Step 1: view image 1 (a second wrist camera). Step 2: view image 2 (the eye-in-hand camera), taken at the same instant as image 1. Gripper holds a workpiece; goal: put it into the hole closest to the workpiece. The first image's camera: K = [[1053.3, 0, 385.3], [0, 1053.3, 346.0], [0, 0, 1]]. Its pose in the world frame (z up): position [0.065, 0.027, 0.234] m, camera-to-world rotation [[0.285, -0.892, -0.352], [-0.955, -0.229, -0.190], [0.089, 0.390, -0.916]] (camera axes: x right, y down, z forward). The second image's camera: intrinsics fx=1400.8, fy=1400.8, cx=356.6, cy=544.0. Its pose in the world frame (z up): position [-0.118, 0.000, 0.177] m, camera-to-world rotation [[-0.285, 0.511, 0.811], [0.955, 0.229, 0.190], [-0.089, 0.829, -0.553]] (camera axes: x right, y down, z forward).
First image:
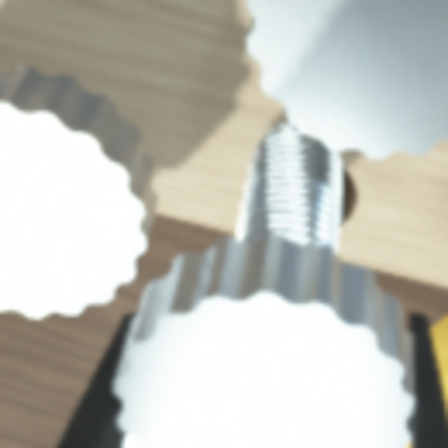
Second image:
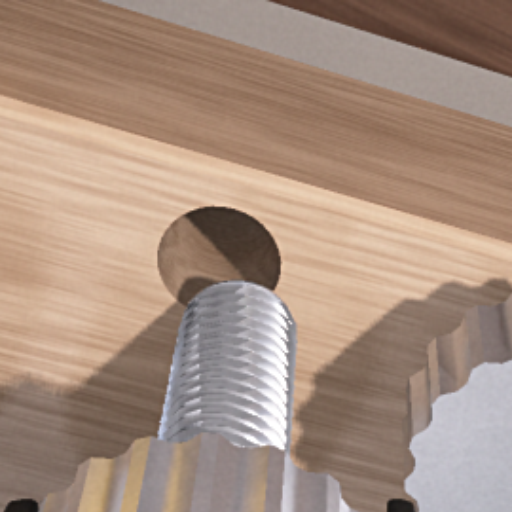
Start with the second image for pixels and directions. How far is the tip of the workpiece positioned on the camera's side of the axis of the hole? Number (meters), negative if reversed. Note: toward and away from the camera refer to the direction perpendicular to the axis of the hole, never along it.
-0.0079
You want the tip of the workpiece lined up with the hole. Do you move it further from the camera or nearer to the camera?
Nearer
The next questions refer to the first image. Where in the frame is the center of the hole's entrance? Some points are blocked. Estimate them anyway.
(313, 195)
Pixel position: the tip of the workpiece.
(297, 162)
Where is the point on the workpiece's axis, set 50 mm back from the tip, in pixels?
(274, 343)
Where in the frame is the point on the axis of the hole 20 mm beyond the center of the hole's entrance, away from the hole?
(307, 258)
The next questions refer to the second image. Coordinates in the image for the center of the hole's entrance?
(219, 263)
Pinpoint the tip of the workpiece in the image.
(238, 329)
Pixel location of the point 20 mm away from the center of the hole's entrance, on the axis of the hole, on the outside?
(206, 343)
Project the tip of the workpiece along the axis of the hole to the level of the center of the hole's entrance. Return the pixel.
(240, 319)
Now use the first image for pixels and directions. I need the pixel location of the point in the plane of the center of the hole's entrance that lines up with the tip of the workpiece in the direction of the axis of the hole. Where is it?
(298, 155)
